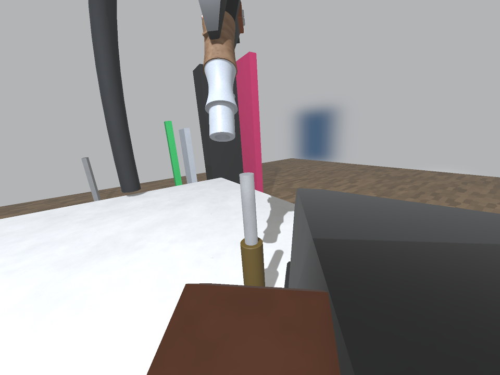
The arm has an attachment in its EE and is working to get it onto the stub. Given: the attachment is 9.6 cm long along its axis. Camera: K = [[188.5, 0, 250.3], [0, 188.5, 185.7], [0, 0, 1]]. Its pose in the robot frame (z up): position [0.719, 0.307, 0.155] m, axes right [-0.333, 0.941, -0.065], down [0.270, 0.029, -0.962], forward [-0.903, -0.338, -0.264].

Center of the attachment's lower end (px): (222, 137)
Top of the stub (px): (246, 173)
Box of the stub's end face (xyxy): [239, 172, 253, 175]
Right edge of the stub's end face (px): (253, 173)
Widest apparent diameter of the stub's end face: 14 px
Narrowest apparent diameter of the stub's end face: 3 px
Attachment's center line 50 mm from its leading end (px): (220, 77)
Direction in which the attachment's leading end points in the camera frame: [0.05, 0.99, -0.12]
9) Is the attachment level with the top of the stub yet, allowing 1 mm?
No
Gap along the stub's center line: 28.0 mm
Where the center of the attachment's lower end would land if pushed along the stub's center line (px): (226, 173)
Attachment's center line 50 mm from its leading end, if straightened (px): (215, 63)
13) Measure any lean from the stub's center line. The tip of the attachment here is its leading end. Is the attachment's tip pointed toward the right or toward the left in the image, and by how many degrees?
Toward the left, 3°
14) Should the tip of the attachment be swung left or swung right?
It should be swung right.
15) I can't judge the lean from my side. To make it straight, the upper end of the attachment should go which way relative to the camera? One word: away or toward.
toward
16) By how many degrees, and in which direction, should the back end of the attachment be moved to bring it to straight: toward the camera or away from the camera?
22°, toward the camera
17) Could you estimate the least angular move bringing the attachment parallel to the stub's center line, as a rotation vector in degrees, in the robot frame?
[-7, 21, 0]
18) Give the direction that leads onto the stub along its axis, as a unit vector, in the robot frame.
[0.00, 0.00, -1.00]
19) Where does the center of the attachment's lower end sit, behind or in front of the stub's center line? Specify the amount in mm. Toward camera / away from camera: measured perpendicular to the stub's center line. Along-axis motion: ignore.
Hard to tell from this view: somewhere between 3.0 mm in front and 13.0 mm behind. A closer look or another angle would help.
